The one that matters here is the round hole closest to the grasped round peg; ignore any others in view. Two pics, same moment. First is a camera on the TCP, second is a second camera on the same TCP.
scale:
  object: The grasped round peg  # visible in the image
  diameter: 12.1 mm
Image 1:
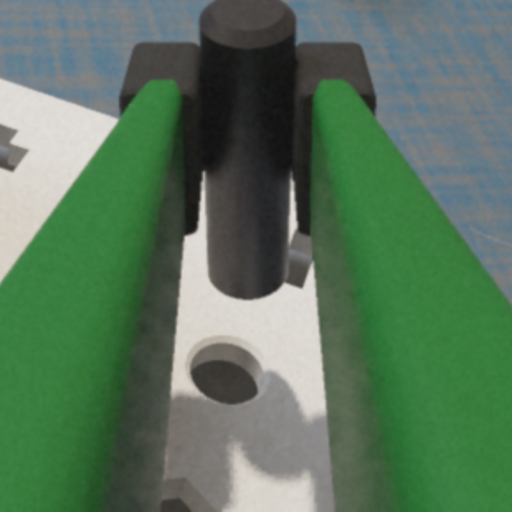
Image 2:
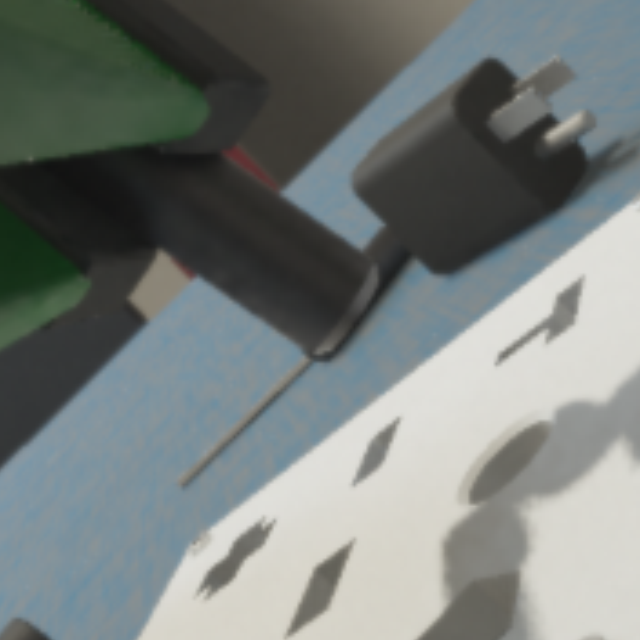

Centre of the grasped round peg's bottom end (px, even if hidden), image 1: [247, 276]
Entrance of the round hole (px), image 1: [228, 369]
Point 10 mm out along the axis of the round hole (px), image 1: [239, 329]
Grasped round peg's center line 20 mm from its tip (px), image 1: [247, 177]
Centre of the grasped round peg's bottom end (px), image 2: [353, 314]
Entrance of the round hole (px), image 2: [505, 456]
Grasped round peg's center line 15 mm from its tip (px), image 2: [236, 232]
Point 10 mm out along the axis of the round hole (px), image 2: [440, 390]
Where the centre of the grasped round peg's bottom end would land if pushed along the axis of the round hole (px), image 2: [497, 463]
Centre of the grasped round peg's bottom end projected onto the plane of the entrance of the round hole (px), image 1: [221, 369]
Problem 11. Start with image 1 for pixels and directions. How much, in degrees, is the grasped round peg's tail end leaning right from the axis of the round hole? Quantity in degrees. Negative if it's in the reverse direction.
-10.7
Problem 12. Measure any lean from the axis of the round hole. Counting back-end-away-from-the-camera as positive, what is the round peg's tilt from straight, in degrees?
-2.3 degrees
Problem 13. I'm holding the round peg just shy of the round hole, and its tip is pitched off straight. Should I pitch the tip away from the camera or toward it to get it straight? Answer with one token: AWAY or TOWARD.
TOWARD
